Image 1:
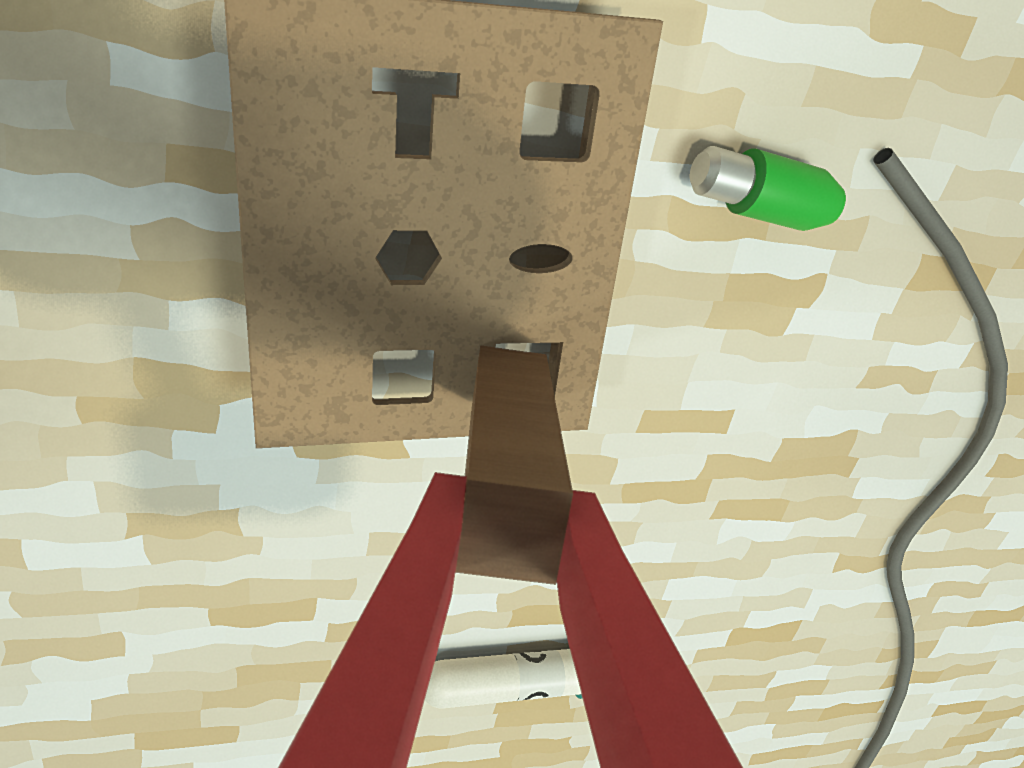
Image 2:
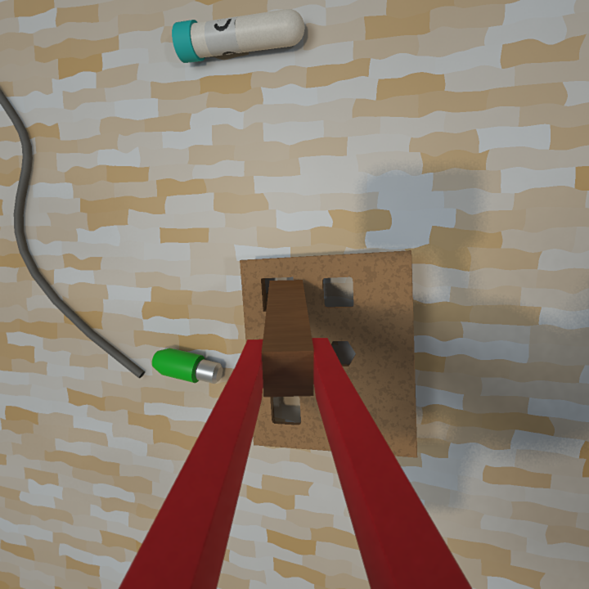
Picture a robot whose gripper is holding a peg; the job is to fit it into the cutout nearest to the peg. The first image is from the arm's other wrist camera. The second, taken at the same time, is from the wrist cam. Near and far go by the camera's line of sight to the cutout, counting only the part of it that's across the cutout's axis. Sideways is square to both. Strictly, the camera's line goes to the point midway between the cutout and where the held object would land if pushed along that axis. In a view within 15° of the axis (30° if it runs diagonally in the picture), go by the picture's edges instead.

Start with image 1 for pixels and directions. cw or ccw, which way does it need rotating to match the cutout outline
ccw

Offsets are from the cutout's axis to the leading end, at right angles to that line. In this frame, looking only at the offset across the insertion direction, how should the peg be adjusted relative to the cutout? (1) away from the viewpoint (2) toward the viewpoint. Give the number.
1

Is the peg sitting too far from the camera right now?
No

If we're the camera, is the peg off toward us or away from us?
toward us

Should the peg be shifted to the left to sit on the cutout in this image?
No

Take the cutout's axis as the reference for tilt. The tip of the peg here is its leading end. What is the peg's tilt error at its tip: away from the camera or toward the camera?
The tip is off by 18.0° away from the camera.

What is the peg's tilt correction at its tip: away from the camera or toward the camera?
The tip needs 18.0° toward the camera.

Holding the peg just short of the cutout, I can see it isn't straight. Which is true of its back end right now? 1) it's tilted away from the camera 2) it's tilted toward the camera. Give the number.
2

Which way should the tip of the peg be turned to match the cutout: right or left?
Left

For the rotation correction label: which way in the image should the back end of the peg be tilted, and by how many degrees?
Right, 6.9°
